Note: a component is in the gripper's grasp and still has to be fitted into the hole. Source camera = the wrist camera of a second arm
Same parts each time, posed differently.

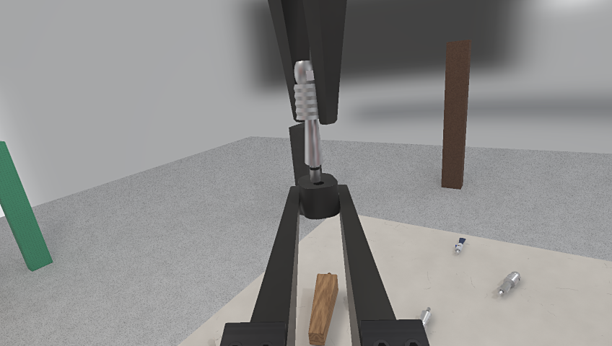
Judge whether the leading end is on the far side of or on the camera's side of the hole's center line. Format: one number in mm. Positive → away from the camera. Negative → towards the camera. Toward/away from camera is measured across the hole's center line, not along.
3
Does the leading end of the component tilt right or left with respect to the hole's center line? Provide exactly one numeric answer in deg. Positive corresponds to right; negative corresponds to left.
-2
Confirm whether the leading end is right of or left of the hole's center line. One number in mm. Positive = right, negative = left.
-1
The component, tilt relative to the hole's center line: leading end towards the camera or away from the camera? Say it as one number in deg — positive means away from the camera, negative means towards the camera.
-1
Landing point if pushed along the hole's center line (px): [315, 181]
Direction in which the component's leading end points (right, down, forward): [0.07, 0.96, 0.28]

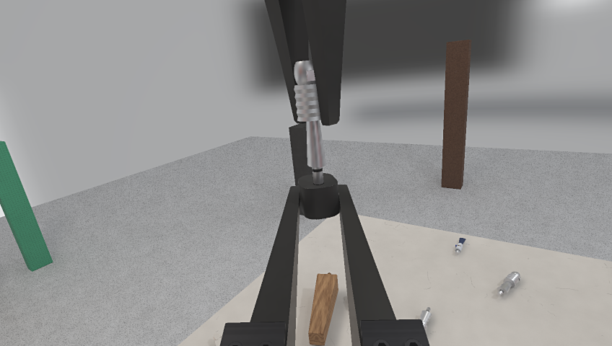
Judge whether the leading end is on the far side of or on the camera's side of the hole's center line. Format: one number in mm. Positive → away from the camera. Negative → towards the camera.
0
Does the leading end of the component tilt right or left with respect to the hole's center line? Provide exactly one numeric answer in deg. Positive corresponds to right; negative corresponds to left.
0
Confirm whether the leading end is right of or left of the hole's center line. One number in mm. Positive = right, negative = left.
0
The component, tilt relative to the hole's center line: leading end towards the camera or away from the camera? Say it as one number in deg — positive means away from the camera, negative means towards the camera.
0
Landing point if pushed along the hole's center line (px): [318, 183]
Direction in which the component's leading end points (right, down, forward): [0.10, 0.95, 0.30]

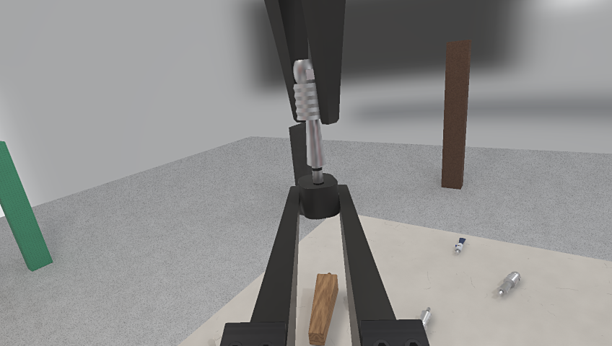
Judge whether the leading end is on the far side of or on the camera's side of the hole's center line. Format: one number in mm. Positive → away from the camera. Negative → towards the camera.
0
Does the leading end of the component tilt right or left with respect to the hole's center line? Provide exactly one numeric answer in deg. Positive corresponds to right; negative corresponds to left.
0
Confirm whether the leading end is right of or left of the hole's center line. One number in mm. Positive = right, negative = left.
0
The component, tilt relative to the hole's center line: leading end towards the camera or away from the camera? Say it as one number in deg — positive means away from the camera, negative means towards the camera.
0
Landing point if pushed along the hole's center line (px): [318, 183]
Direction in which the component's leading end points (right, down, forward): [0.10, 0.95, 0.30]

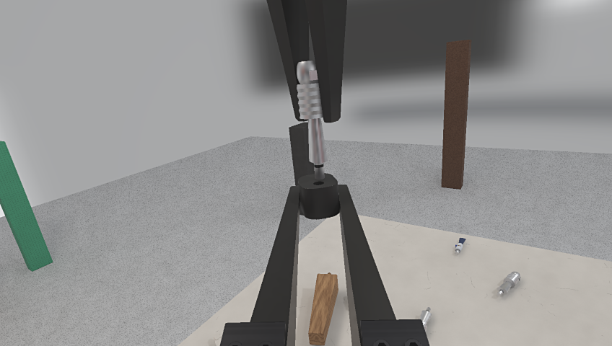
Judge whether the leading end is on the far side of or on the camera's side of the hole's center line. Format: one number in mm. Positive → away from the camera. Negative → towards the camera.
7
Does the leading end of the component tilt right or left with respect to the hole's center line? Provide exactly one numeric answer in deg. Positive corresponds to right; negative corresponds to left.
0
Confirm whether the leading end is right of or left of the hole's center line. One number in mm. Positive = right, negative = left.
1
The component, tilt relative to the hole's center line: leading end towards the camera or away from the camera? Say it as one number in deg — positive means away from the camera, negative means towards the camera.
0
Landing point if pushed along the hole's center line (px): [320, 178]
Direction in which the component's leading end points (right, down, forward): [0.10, 0.95, 0.30]

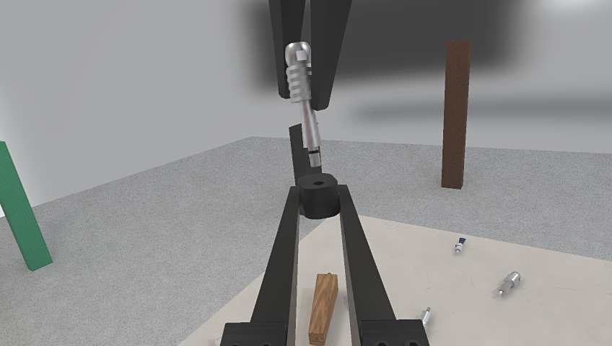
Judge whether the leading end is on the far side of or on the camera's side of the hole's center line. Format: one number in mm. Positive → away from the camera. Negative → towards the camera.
1
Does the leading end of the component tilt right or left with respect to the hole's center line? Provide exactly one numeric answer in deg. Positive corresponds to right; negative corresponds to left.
3
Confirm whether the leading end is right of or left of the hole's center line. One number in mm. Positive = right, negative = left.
0
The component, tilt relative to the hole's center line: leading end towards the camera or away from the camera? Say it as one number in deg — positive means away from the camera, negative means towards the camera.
-9
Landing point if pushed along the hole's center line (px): [317, 182]
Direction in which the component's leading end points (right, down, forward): [0.16, 0.98, 0.14]

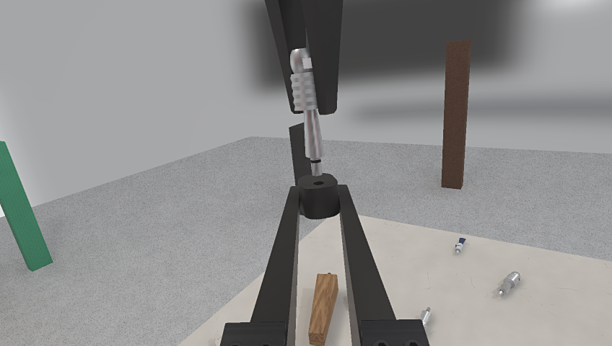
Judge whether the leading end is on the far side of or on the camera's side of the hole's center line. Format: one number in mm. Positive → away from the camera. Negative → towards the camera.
-2
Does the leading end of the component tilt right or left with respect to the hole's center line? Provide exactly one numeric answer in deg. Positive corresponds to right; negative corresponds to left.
1
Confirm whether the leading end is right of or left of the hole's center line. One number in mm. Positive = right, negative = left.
0
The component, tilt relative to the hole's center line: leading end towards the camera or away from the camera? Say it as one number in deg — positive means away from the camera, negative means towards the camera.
-2
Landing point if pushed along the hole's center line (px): [318, 184]
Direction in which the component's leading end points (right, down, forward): [0.11, 0.96, 0.27]

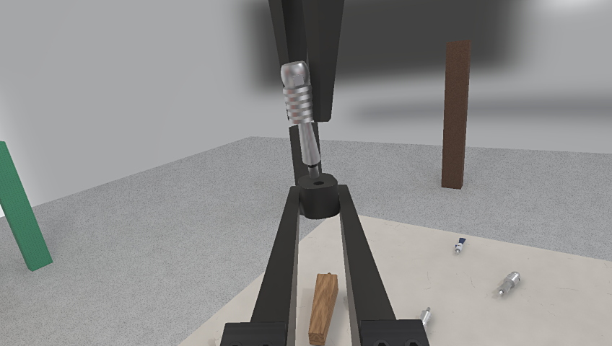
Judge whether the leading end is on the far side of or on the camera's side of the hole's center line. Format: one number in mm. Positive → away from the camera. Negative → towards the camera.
9
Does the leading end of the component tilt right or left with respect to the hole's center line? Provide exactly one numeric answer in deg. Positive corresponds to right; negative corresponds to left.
5
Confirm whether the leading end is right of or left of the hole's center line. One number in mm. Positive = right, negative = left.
-2
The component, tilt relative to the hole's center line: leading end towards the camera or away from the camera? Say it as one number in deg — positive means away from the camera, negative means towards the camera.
9
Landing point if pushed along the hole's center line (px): [314, 177]
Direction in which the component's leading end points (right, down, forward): [0.17, 0.88, 0.44]

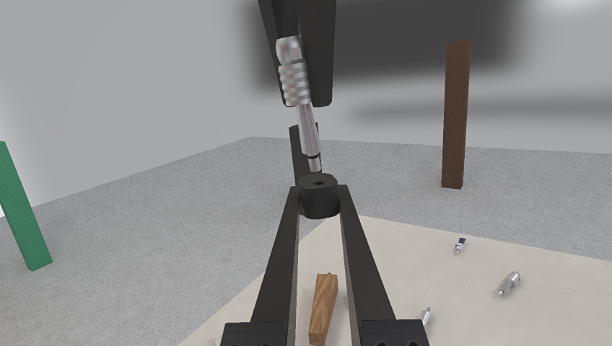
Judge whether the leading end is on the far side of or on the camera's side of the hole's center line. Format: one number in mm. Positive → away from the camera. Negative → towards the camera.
-9
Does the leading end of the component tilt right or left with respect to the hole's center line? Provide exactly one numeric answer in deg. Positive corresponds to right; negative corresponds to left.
5
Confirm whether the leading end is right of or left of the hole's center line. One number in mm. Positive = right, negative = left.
-1
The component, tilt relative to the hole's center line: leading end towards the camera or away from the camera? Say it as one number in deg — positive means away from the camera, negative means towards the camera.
5
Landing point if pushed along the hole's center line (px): [317, 189]
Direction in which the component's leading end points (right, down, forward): [0.19, 0.91, 0.37]
